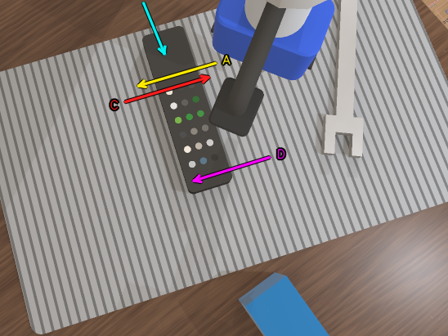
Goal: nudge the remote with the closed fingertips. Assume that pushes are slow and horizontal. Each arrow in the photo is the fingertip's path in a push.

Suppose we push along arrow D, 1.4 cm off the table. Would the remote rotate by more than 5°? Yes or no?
Yes
